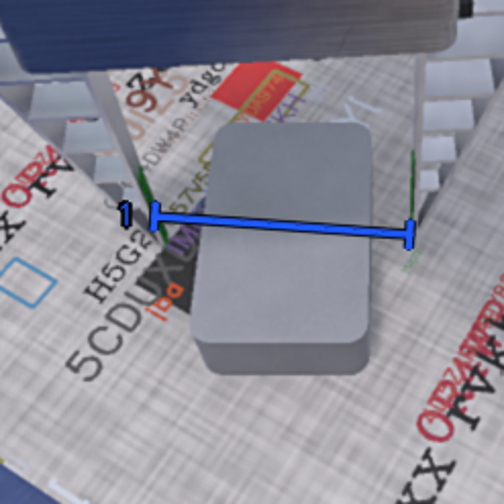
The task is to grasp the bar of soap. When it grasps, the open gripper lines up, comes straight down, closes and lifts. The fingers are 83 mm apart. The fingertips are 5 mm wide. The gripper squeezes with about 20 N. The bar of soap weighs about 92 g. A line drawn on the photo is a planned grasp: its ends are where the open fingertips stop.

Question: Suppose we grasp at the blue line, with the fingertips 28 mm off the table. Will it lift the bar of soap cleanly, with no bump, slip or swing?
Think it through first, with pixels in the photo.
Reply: Open fingertips: [154, 216] and [409, 234]
Way in: clear.
Between the pads: nothing. They close 3 mm short of it.
Answer: No.
